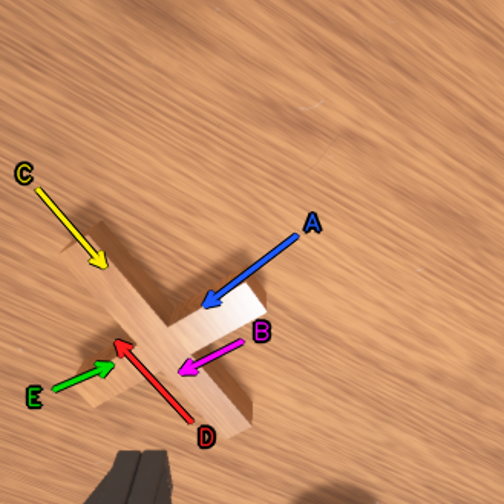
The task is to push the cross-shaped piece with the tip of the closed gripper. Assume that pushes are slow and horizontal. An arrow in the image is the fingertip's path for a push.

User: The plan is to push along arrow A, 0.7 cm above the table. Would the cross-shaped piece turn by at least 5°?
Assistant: No
